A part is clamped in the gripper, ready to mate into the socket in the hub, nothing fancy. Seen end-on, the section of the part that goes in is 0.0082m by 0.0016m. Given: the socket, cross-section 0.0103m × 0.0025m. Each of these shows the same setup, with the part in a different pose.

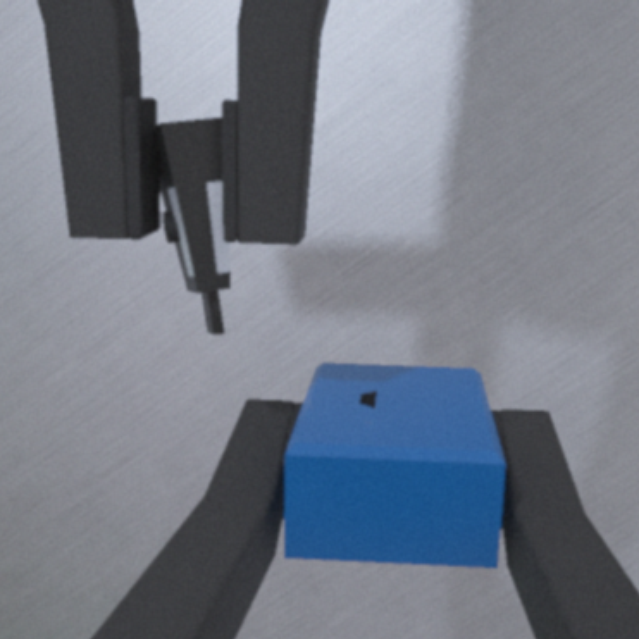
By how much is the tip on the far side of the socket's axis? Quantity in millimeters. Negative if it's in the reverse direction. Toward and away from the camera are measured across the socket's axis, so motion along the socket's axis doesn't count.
-7
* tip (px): (215, 333)
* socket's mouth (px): (368, 398)
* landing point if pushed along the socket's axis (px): (216, 411)
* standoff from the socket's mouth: 12 mm

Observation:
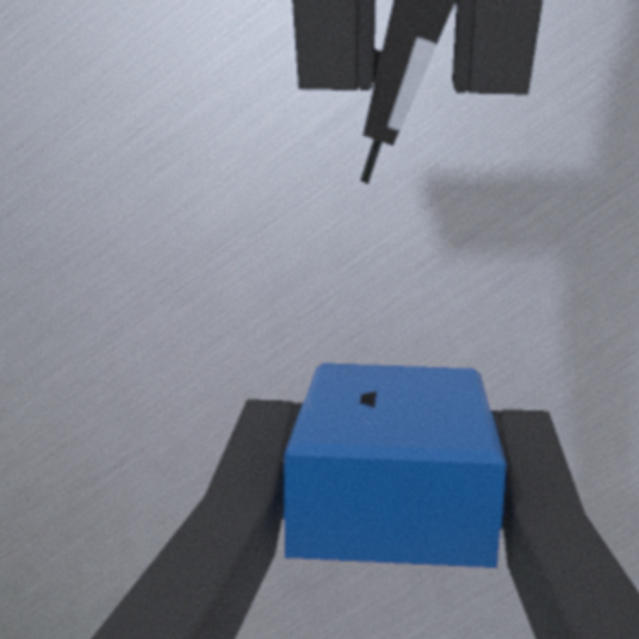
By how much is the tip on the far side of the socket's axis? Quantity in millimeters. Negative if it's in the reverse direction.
1
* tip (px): (364, 181)
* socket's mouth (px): (368, 398)
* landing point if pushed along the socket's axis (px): (358, 397)
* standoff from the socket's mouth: 35 mm

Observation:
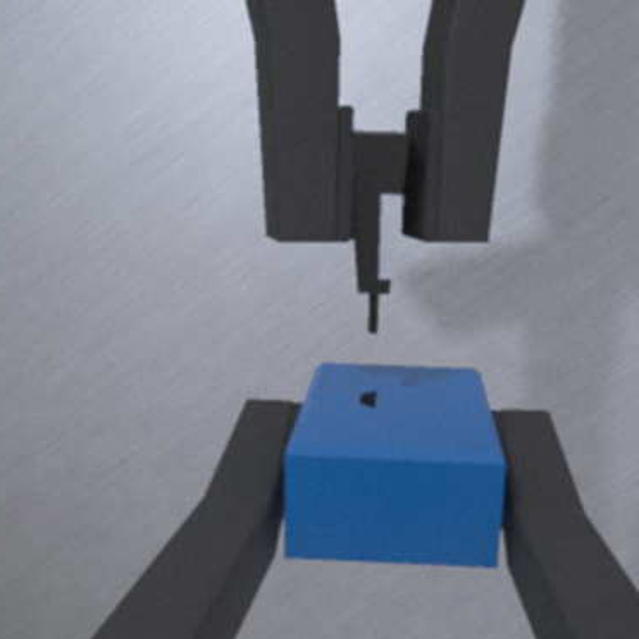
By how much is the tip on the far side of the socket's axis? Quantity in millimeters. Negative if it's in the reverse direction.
0
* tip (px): (373, 329)
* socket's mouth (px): (368, 398)
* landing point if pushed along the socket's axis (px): (370, 399)
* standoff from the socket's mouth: 12 mm
